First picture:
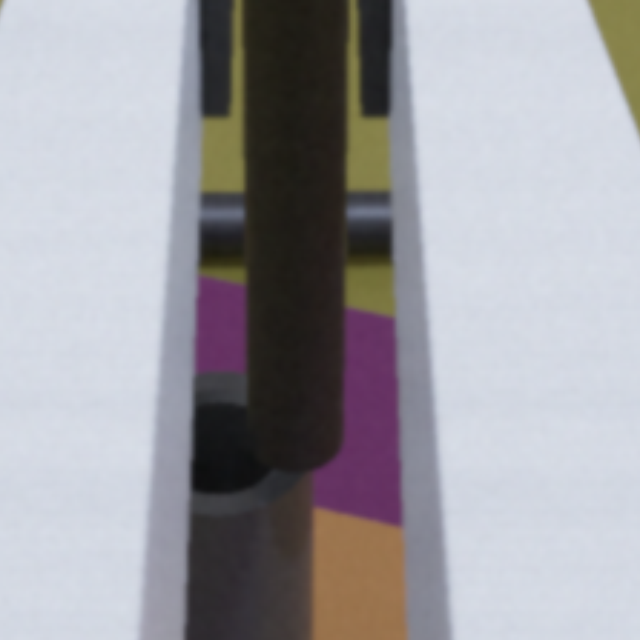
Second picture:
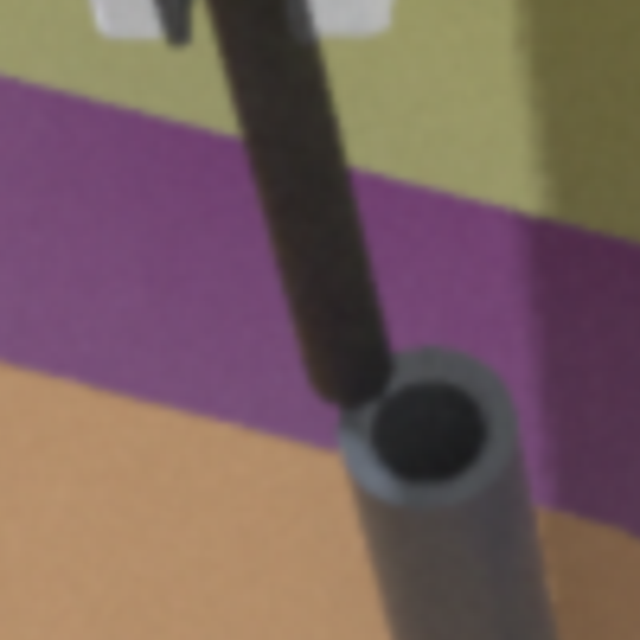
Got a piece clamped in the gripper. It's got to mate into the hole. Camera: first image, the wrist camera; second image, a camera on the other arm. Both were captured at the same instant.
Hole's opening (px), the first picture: (218, 441)
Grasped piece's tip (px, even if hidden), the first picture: (295, 446)
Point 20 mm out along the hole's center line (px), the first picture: (213, 203)
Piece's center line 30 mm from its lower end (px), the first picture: (295, 70)
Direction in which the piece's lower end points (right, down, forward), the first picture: [0.00, 0.85, 0.53]
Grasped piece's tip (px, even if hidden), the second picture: (352, 375)
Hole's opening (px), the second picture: (427, 427)
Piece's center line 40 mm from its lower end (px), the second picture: (263, 24)
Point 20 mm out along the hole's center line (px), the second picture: (391, 267)
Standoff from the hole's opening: 2 mm
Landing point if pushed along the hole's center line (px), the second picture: (356, 392)
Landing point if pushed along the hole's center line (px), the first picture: (295, 472)

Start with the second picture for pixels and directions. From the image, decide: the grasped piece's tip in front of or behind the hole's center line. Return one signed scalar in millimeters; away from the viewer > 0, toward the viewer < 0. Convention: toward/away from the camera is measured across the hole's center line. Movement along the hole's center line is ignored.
4

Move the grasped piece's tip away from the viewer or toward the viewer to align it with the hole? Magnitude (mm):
Toward, 4 mm

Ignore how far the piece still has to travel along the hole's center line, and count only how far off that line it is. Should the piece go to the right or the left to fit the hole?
It should go to the right.

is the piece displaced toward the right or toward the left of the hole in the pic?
toward the left

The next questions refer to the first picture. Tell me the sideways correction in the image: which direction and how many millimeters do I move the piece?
Left, 5 mm

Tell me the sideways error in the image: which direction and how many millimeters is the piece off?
Right, 5 mm
